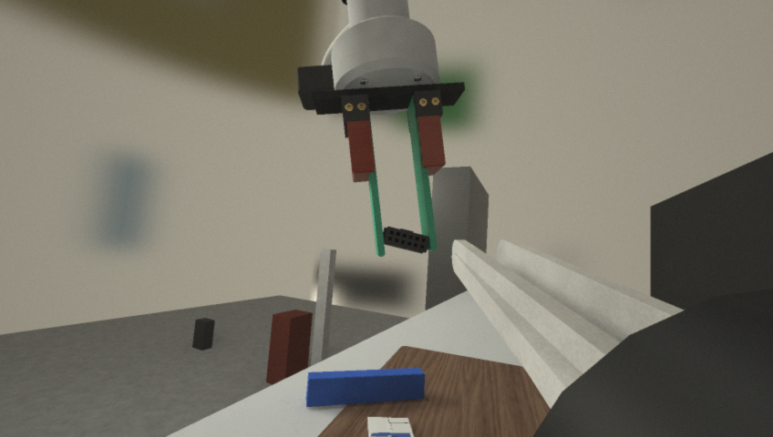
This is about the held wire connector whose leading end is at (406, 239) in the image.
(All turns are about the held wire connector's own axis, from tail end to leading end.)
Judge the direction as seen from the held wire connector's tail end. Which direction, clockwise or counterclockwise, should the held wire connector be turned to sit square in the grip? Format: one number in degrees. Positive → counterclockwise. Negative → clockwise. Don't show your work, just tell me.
-20
